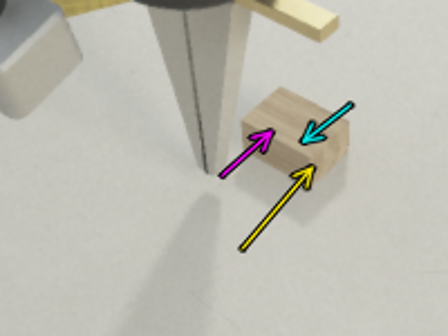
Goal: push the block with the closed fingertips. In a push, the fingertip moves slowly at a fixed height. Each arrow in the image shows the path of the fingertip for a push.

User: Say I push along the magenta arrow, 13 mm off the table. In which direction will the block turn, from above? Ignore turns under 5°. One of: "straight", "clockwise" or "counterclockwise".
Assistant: clockwise
